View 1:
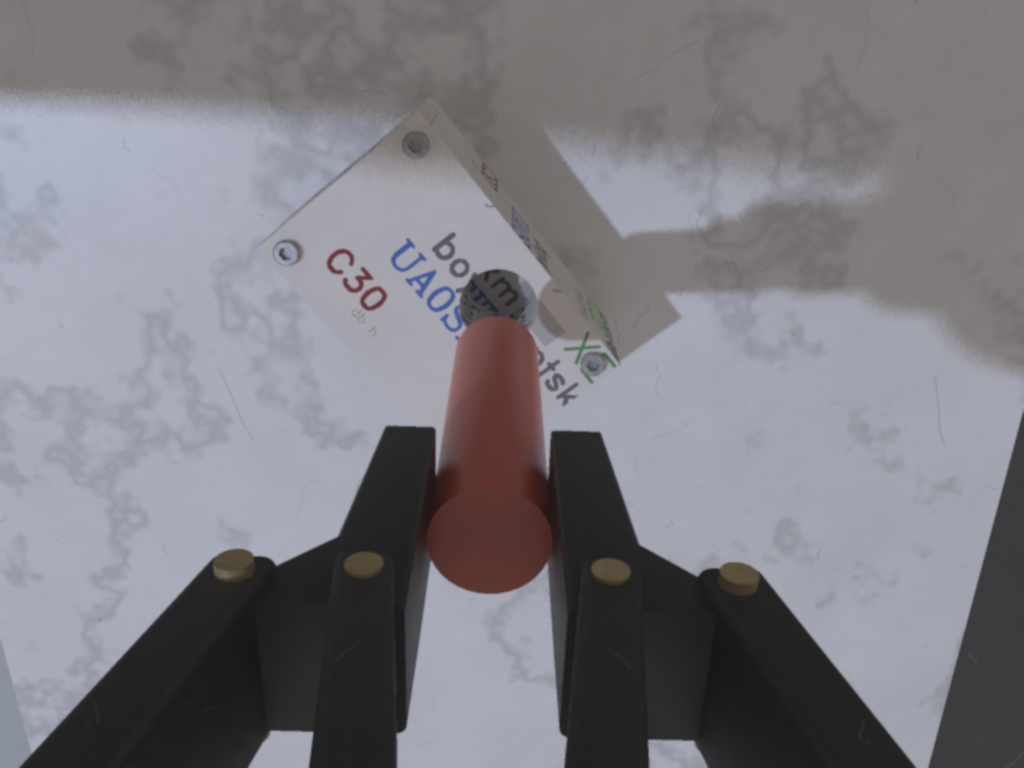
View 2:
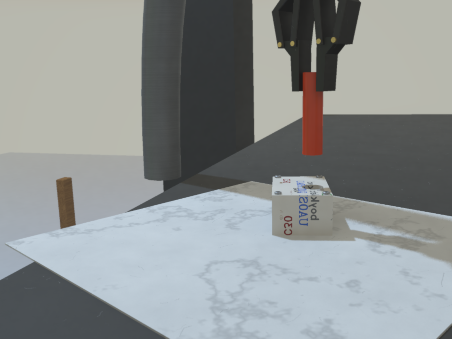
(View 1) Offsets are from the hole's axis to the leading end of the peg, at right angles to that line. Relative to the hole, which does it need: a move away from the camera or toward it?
toward

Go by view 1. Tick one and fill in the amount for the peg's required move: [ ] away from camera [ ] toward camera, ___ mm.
Toward camera, 0.8 mm
